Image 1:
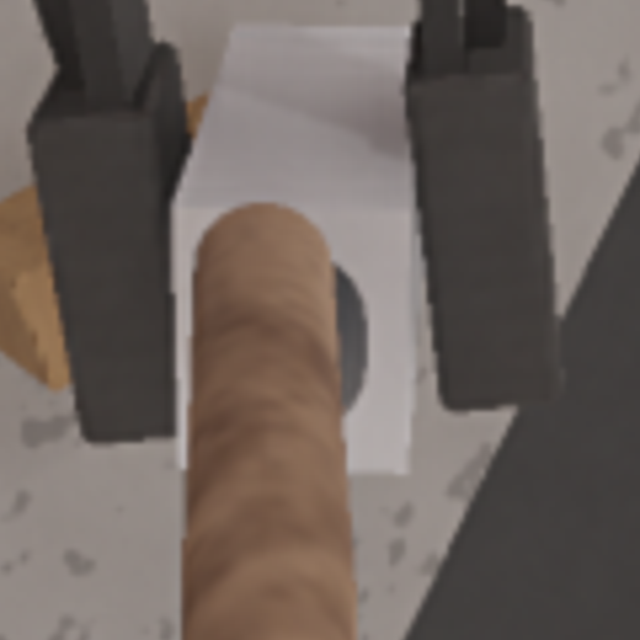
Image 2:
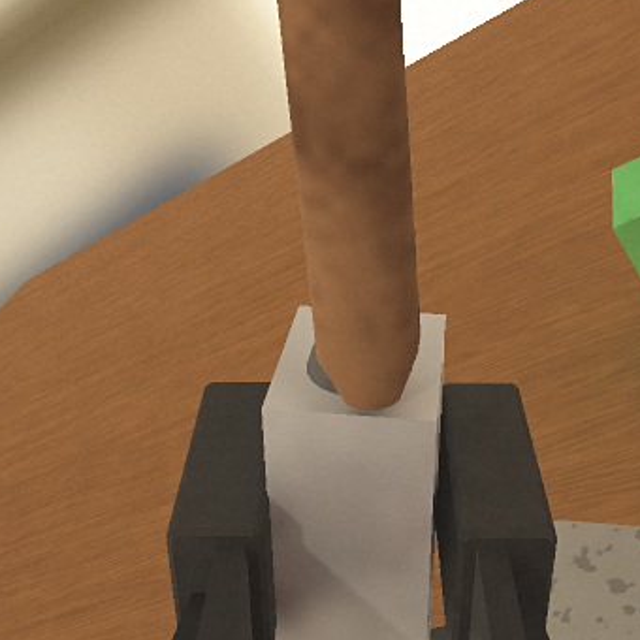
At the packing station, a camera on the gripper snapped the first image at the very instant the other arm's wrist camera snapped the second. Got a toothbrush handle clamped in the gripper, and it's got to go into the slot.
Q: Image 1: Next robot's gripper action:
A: Swing the toothbrush handle's back end 5° left and 2° toward the camera, pivoting on its leading end. Move the toothbrush handle 2.6 mm right and 4.6 mm away from the camera. Then slide it straight in.
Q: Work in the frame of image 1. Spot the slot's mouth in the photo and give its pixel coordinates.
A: (292, 343)
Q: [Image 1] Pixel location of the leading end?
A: (262, 261)
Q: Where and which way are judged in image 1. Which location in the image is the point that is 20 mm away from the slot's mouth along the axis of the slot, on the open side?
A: (264, 487)
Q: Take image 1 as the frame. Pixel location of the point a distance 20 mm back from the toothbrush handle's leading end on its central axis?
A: (265, 417)
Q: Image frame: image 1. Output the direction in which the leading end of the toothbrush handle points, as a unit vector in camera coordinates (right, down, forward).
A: [-0.05, -0.50, 0.87]
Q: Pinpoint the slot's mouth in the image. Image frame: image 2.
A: (361, 357)
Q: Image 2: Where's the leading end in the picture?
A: (373, 389)
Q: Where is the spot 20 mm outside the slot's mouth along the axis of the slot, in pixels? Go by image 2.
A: (361, 124)
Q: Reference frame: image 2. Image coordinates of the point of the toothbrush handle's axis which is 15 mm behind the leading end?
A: (357, 206)
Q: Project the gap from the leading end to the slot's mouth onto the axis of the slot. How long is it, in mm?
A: 0.4 mm
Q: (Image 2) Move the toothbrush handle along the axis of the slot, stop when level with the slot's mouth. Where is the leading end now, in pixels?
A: (373, 393)
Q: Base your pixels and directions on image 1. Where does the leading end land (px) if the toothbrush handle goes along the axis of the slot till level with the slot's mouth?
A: (263, 259)
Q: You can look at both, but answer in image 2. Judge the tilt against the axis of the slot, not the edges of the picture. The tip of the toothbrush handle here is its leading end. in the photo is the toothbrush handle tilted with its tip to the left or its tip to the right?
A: right
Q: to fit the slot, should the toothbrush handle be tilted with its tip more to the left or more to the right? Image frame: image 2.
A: left
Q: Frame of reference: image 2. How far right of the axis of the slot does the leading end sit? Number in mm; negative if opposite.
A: +1.0
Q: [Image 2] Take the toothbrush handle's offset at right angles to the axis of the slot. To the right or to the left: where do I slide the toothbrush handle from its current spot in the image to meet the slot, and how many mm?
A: To the left, 1.0 mm
